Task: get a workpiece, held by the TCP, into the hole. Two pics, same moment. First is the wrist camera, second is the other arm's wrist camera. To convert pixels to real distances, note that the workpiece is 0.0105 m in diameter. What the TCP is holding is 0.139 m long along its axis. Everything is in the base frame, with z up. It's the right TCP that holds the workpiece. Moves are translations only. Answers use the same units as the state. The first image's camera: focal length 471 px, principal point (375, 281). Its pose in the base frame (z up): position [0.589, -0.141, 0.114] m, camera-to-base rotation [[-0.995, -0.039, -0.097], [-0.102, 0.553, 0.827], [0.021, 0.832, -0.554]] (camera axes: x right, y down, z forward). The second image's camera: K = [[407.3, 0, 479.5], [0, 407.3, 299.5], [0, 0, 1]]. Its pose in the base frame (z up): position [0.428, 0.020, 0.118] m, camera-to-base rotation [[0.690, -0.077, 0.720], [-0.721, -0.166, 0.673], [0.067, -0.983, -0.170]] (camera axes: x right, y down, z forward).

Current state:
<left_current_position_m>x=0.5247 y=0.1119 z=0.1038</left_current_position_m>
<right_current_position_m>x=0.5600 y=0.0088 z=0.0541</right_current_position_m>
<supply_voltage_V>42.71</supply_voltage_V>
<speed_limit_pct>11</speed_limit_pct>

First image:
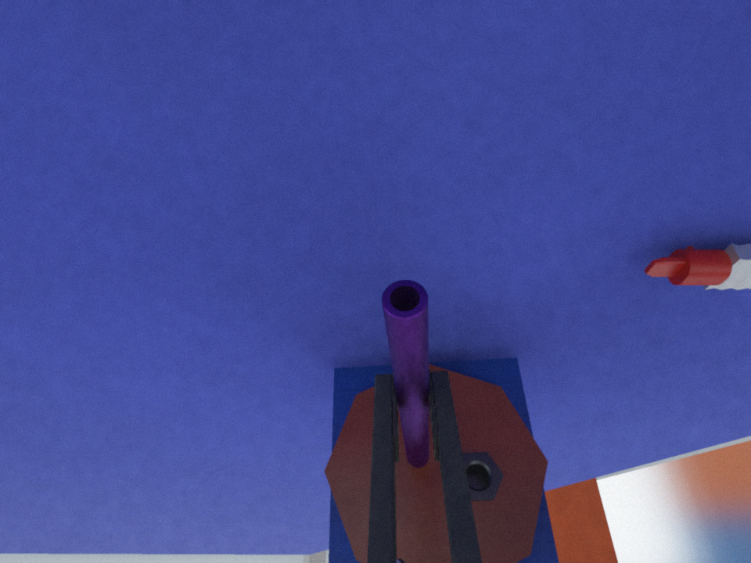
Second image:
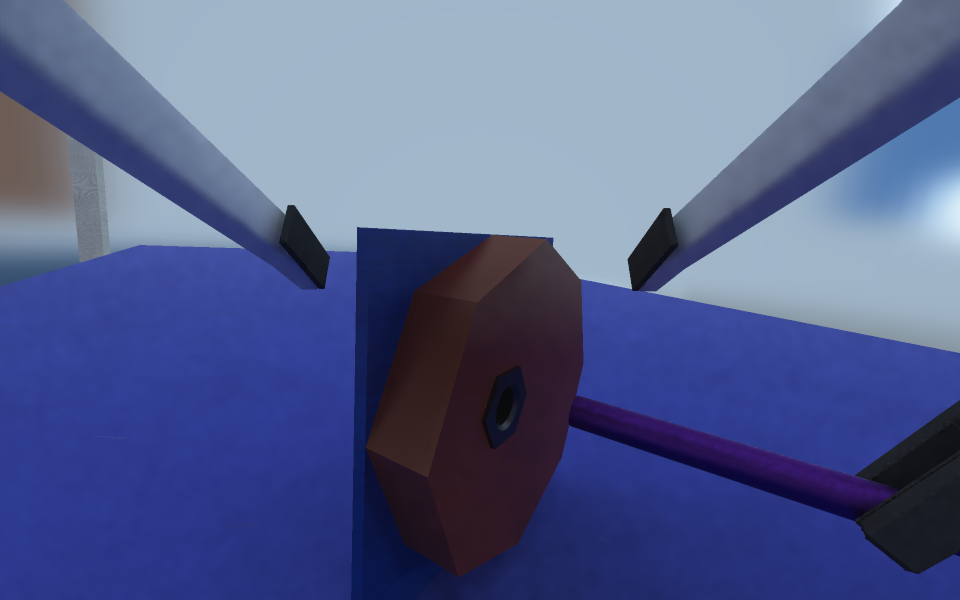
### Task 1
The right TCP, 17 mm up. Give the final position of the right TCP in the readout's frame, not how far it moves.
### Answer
x=0.5600 y=0.0088 z=0.0711

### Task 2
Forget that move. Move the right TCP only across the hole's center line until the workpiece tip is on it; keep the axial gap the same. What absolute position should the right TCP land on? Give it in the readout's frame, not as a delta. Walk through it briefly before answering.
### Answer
Now at x=0.5600 y=0.0088 z=0.0541
Move by x=-0.0269 y=-0.0053 z=0.0075
x: 0.5600 - 0.0269 = 0.5331
y: 0.0088 - 0.0053 = 0.0035
z: 0.0541 + 0.0075 = 0.0616
So: x=0.5331 y=0.0035 z=0.0616
